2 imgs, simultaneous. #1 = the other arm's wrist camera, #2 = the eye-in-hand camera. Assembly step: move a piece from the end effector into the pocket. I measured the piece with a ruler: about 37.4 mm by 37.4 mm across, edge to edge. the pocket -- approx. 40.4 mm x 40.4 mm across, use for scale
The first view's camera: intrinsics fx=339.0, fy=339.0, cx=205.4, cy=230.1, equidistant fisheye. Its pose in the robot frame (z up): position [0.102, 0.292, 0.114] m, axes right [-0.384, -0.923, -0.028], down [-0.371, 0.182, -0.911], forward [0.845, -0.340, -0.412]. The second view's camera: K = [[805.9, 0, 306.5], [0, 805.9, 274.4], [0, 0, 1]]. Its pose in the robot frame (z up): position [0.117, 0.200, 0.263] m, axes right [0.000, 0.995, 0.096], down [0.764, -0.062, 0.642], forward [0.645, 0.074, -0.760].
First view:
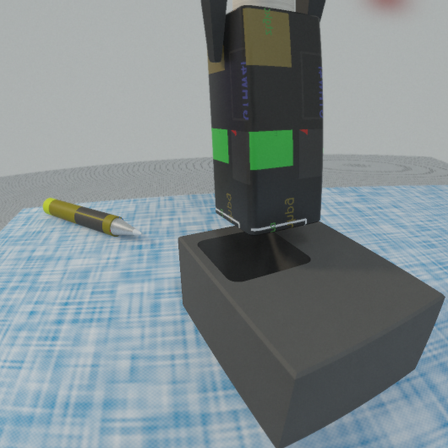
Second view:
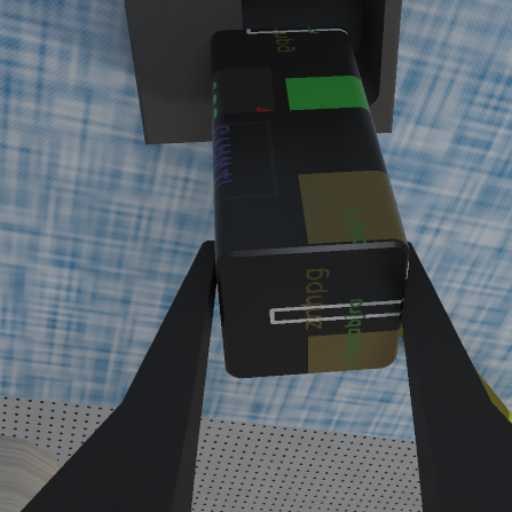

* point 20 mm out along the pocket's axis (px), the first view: (253, 209)
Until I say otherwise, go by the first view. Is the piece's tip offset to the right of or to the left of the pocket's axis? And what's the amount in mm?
right, 6 mm
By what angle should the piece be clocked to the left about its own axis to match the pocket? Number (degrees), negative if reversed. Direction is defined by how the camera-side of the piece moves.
0
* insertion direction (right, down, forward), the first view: [0.03, 0.91, 0.41]
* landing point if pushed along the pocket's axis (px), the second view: (277, 68)
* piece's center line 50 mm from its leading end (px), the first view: (264, 106)
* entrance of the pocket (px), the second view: (313, 47)
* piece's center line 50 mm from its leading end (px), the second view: (296, 198)
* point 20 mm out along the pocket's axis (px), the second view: (321, 79)
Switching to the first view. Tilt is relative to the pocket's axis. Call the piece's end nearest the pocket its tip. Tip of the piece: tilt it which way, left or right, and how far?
2° to the left
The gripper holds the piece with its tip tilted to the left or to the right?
The tip is tilted to the right.
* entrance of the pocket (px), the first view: (252, 251)
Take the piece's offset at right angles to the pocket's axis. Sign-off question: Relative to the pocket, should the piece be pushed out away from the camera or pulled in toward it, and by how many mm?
In toward the camera, 11 mm
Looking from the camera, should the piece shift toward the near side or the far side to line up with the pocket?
Near side
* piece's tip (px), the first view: (266, 216)
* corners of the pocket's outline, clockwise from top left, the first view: (194, 242), (266, 226), (315, 260), (232, 284)
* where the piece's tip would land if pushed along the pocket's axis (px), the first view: (265, 241)
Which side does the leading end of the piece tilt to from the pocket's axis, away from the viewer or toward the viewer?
toward
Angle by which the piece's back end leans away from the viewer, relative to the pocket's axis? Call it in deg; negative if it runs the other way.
3
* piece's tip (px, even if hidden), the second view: (280, 88)
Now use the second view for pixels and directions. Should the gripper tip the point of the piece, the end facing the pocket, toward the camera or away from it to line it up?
Away from it
